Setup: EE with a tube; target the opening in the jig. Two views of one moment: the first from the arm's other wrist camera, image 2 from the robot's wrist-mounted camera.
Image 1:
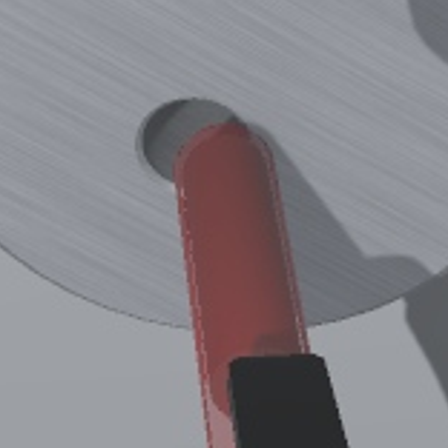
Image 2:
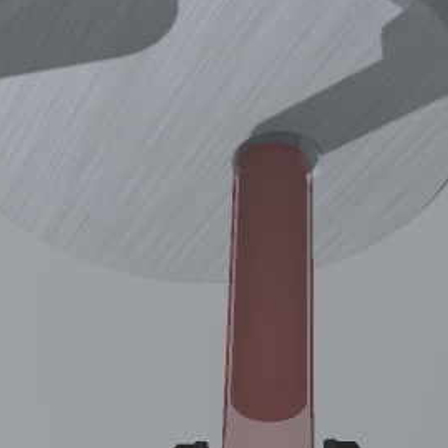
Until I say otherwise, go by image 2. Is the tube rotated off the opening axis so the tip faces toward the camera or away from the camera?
Away

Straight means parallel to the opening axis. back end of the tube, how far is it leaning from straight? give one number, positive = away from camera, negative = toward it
-8°

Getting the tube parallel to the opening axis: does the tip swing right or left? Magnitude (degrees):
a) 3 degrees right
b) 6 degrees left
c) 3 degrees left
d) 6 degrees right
c

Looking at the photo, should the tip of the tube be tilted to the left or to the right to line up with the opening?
To the left.

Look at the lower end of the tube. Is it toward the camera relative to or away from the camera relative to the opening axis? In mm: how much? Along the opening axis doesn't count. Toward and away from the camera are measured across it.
Toward, 3 mm

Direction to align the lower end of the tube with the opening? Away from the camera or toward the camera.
Away

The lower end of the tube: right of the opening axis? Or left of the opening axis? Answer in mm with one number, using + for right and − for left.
-1
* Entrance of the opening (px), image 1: (194, 148)
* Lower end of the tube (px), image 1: (223, 163)
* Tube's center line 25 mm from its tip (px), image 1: (249, 327)
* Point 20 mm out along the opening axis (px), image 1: (180, 283)
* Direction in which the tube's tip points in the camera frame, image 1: [-0.10, -0.66, 0.74]
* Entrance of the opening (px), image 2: (277, 161)
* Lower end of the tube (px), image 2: (273, 167)
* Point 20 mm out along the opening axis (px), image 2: (285, 306)
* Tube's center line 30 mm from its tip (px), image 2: (269, 378)
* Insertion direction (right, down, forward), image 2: [-0.05, -0.91, 0.41]
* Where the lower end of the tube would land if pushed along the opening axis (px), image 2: (272, 146)
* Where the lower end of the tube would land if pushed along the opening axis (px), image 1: (225, 144)

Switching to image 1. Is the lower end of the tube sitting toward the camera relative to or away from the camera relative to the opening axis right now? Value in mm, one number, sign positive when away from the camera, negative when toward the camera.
-1

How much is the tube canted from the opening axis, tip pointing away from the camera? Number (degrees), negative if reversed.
+3

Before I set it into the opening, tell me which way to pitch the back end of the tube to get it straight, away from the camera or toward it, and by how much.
Away from the camera by 3°
